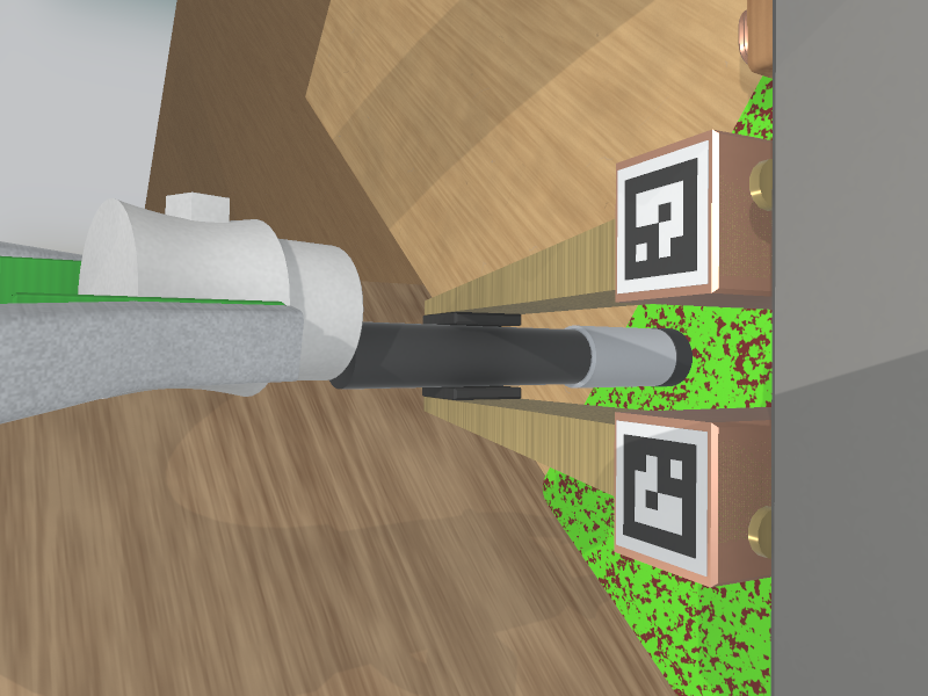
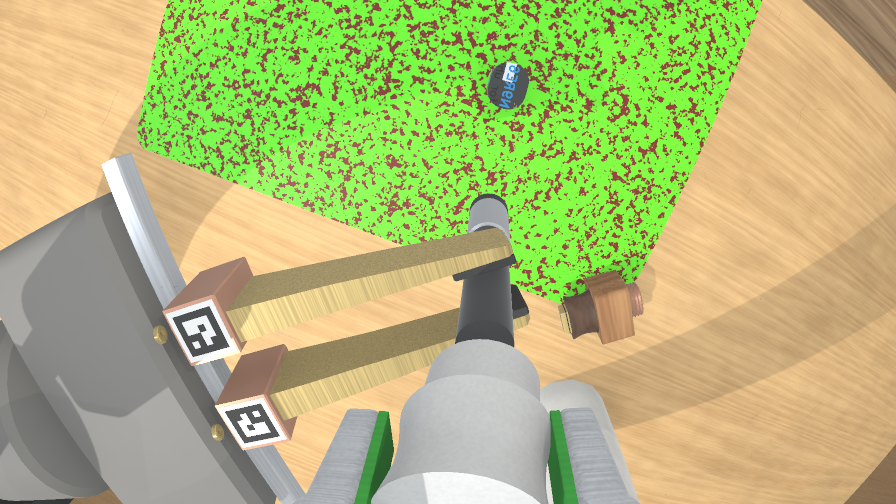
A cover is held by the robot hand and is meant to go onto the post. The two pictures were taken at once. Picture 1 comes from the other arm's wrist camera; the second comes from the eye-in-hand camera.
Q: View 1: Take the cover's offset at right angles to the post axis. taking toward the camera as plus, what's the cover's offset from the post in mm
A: +1.8 mm

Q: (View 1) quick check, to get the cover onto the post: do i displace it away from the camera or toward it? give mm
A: away from the camera, 1.8 mm

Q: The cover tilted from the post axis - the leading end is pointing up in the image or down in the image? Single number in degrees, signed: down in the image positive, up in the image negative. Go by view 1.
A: 1

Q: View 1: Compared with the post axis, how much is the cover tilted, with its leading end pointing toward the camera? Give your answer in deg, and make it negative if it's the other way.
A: -4
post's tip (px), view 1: [339, 355]
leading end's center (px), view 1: [327, 313]
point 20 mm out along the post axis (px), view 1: [231, 354]
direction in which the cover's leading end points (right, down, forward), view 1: [0.76, 0.03, 0.65]
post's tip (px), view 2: [484, 345]
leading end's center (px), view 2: [483, 384]
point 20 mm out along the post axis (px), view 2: [482, 406]
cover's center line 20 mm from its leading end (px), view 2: [472, 453]
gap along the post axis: 3.5 mm
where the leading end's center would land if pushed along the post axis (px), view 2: [484, 374]
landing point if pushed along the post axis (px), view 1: [344, 314]
